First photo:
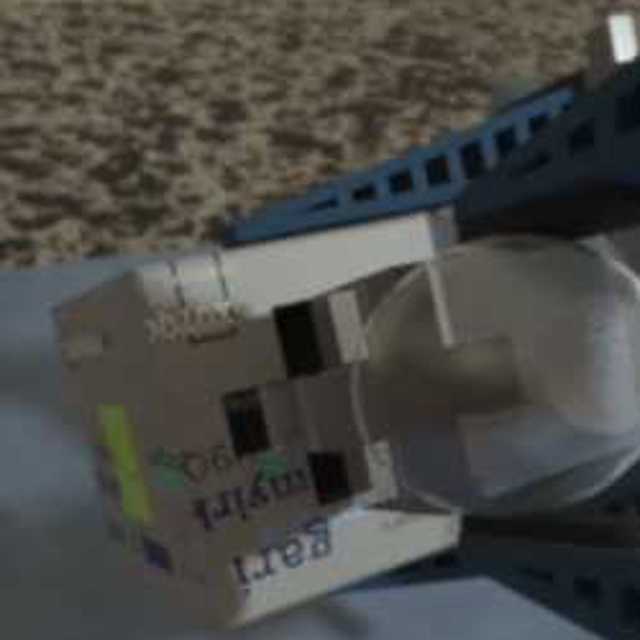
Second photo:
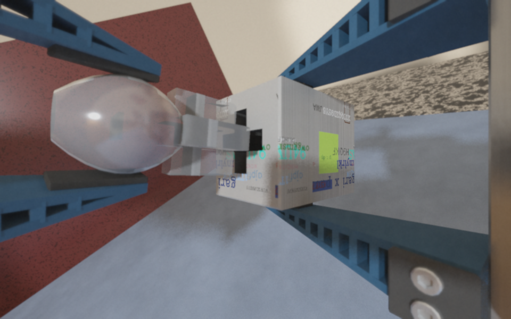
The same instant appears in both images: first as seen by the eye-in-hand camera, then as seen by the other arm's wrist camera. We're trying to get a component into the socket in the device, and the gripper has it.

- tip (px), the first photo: (359, 397)
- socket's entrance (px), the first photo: (323, 401)
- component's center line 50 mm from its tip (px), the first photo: (561, 369)
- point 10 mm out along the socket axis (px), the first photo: (351, 401)
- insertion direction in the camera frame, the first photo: [-0.48, -0.03, 0.88]
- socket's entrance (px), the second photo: (240, 141)
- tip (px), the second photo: (228, 140)
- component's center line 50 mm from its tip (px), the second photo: (89, 121)
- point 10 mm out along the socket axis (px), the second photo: (223, 140)
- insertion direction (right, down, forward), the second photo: [0.74, 0.00, 0.67]
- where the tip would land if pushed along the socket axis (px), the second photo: (243, 141)
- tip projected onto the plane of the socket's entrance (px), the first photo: (335, 397)

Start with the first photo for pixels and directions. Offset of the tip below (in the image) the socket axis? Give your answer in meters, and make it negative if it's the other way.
-0.0005

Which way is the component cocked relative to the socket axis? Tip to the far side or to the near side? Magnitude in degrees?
far side, 1°

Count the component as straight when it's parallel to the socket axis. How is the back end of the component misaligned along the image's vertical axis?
Tilted up

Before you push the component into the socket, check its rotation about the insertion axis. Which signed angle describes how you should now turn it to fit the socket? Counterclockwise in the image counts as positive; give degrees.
+2°

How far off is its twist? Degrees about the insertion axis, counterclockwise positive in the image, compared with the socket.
-2

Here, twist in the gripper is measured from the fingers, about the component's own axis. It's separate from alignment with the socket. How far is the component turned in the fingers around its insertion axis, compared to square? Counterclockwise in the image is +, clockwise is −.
12°

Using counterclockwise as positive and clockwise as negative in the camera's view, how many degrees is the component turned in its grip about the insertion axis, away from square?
+12°

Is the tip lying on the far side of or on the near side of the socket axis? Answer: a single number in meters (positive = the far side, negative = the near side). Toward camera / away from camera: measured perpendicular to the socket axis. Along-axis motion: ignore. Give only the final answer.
0.0021

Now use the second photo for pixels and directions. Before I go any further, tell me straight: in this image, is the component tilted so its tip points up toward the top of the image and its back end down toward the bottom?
No
